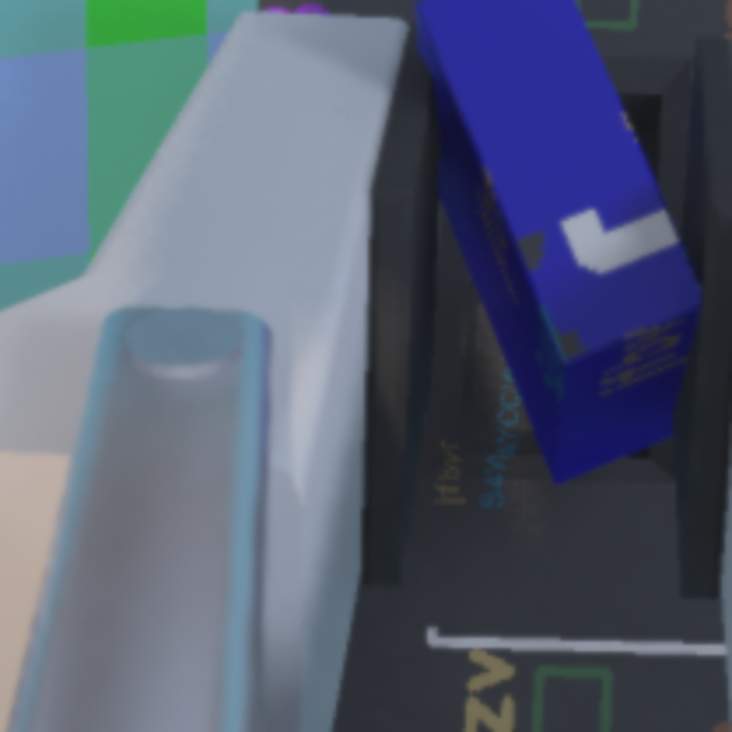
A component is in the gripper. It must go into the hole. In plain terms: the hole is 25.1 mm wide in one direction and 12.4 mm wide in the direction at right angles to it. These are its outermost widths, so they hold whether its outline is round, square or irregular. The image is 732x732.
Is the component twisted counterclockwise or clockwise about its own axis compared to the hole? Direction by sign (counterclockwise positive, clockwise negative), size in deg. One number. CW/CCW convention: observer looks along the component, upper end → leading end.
25
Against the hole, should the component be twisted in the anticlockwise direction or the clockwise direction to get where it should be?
clockwise
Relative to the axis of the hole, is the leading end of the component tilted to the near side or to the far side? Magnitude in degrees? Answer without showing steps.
far side, 1°
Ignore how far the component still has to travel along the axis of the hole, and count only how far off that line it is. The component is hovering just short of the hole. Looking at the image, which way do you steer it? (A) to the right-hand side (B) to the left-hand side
A
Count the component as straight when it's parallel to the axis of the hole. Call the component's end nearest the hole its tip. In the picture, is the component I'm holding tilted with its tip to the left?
Yes
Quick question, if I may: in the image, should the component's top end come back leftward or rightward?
It should come back 3° leftward.
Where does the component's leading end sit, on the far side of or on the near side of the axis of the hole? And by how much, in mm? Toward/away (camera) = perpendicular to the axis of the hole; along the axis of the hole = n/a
near side, 5.8 mm
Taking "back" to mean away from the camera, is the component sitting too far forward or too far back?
too far forward
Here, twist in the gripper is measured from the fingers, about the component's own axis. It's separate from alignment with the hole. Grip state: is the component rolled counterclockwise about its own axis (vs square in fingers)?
yes
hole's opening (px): [562, 258]
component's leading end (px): [551, 305]
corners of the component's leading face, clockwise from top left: [432, 181], [547, 136], [674, 435], [555, 486]
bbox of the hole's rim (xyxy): [455, 78, 661, 451]
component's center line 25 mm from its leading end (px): [557, 173]
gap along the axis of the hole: 9.7 mm
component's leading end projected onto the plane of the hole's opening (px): [557, 346]
